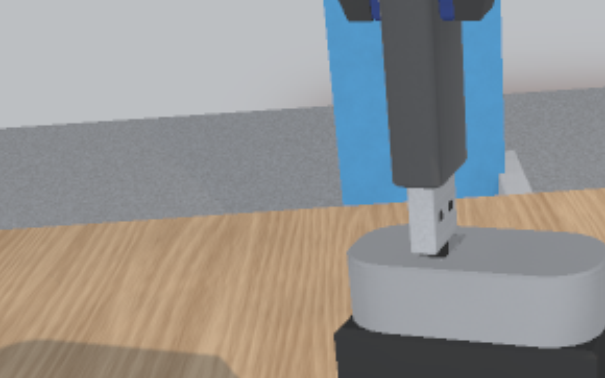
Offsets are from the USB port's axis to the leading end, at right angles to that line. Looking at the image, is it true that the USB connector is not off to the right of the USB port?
Yes
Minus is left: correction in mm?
1.2 mm
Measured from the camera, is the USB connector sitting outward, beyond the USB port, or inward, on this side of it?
Inward
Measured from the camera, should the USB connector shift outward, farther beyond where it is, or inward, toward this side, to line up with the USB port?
Outward
